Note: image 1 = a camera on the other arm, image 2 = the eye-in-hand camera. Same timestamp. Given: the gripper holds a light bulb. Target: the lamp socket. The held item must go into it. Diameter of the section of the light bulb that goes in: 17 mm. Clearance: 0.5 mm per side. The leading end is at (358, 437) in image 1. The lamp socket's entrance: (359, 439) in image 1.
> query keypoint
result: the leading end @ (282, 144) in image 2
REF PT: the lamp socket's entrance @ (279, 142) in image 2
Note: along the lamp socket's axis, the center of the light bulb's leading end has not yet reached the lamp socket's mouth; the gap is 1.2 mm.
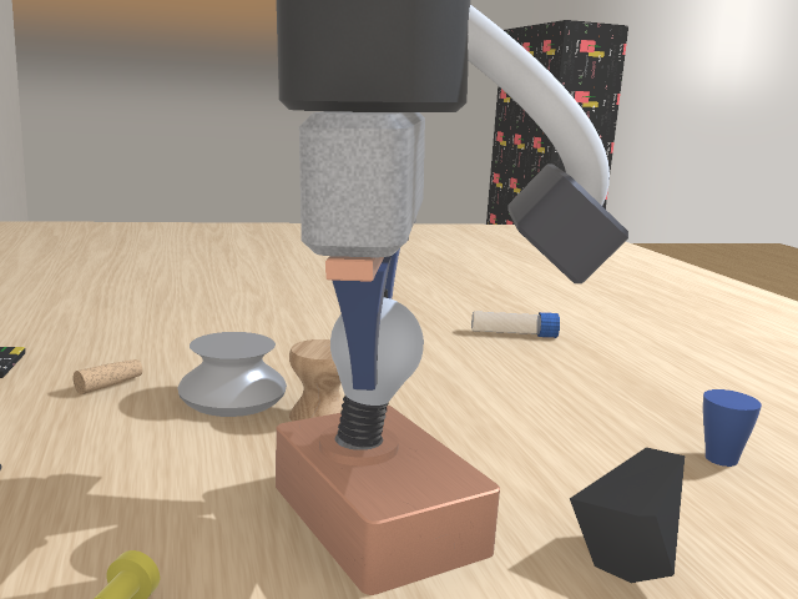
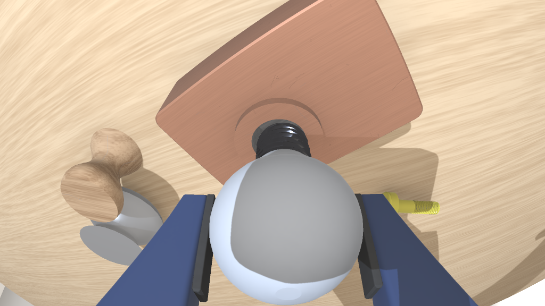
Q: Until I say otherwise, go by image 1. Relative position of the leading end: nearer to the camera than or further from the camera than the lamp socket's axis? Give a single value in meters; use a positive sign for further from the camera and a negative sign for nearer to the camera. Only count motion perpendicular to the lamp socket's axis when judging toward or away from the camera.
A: -0.0011
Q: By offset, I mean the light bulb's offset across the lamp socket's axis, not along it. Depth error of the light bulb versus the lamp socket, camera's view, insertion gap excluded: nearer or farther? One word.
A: nearer
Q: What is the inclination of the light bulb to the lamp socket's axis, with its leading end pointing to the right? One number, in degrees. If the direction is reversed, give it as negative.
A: -8
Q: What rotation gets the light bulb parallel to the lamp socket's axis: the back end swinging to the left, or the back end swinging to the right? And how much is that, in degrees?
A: left, 8 deg
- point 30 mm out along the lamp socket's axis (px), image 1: (362, 363)
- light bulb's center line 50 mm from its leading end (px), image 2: (287, 277)
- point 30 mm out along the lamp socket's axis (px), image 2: (281, 214)
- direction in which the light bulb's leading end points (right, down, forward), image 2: [0.01, -0.52, 0.86]
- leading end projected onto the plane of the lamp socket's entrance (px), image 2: (282, 142)
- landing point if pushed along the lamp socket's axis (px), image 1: (358, 440)
